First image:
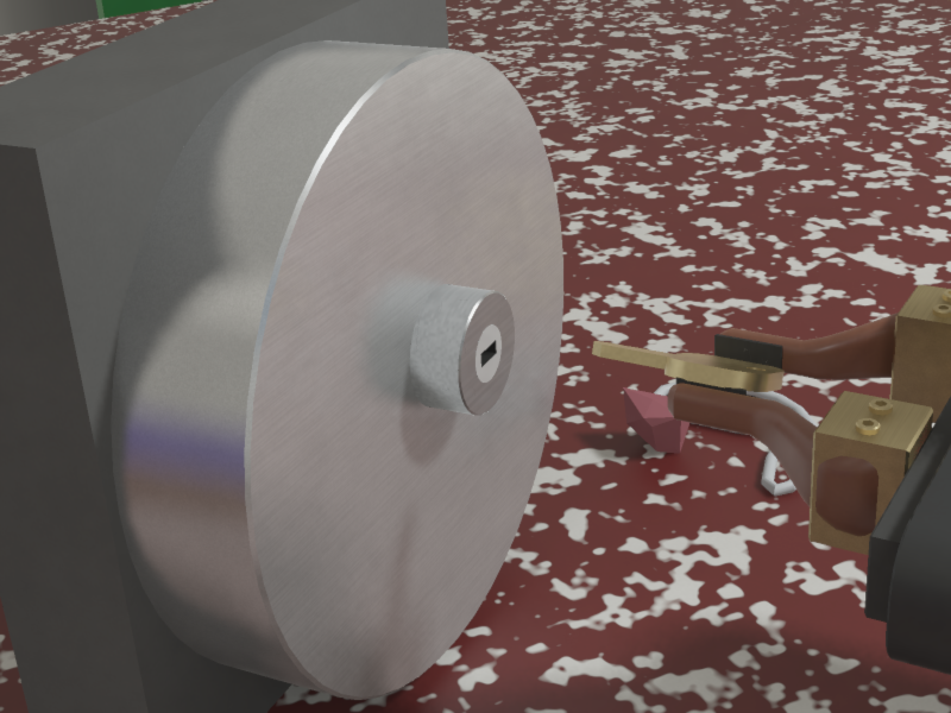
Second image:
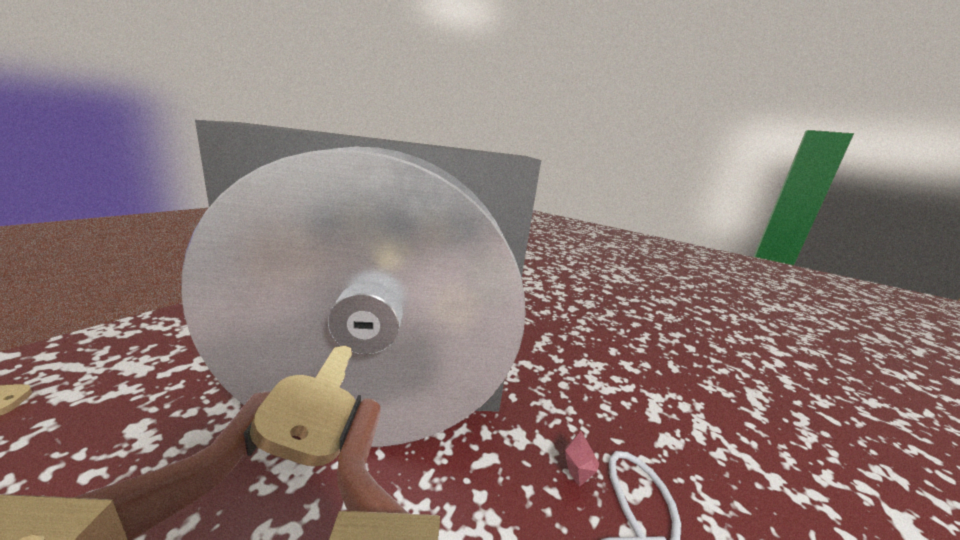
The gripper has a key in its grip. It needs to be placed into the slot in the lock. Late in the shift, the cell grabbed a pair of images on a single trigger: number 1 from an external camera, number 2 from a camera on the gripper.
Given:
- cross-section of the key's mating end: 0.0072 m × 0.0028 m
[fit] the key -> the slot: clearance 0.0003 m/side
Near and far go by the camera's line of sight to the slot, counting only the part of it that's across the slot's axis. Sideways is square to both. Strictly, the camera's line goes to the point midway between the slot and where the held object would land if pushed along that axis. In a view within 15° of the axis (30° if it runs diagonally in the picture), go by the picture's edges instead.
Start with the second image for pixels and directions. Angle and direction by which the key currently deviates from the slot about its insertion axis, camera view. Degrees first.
22° clockwise
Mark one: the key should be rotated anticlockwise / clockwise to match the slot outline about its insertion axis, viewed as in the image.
anticlockwise
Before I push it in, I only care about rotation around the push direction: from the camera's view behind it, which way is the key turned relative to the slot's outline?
Clockwise
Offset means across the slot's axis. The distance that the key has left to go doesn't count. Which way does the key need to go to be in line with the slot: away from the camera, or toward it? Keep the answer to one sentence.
It needs to go away from the camera.
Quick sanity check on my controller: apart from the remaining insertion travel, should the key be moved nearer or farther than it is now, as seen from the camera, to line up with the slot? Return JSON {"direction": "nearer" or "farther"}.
{"direction": "farther"}
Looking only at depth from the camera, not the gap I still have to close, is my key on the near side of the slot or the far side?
It's on the near side.
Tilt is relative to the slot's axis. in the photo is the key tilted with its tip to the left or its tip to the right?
right
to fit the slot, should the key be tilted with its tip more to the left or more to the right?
left
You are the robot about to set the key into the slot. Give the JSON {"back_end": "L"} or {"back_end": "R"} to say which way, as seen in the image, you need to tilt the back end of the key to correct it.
{"back_end": "R"}
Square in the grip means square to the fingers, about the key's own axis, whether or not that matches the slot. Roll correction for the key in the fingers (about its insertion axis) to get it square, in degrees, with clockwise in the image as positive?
-22°
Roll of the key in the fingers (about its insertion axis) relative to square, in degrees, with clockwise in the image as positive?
22°
